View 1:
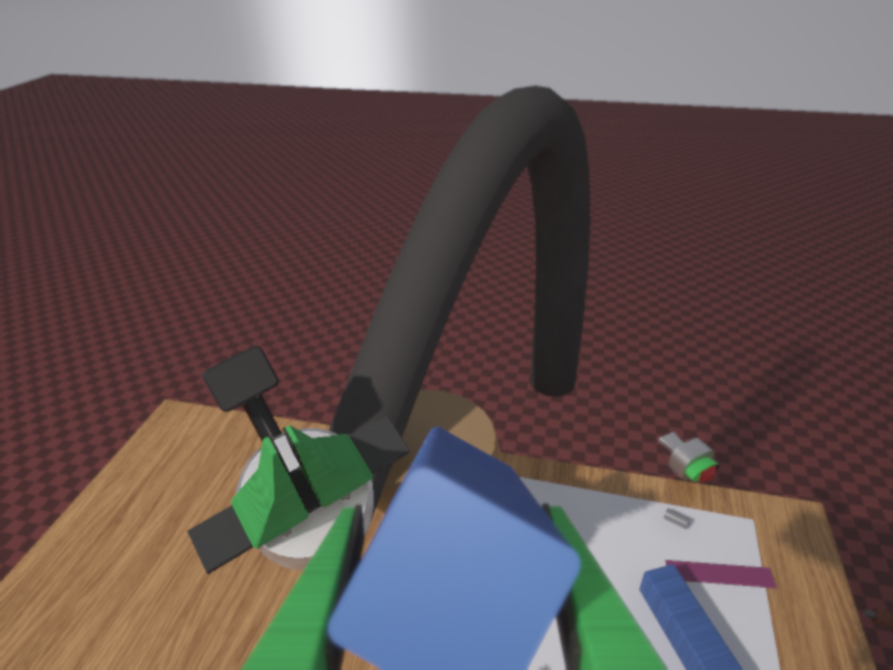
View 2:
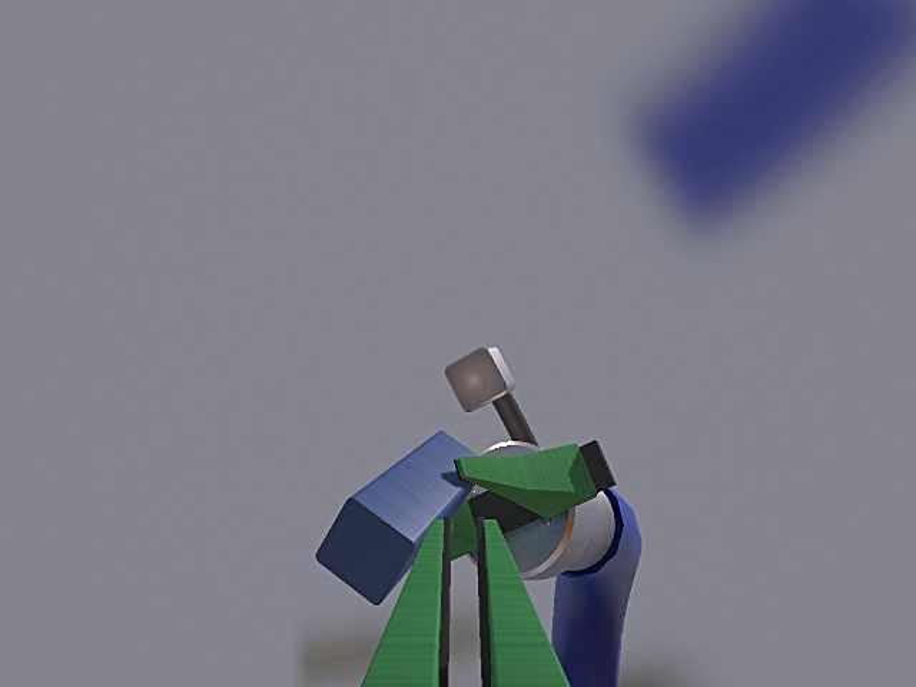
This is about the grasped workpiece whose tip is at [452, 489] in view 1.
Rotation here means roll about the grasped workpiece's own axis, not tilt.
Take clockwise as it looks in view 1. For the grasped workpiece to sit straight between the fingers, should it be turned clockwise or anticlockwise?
anticlockwise
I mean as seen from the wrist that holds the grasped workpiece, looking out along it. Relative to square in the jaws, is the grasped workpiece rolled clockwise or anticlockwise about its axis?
clockwise
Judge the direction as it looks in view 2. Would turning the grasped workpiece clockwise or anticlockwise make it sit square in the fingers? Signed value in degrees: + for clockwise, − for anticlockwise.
29
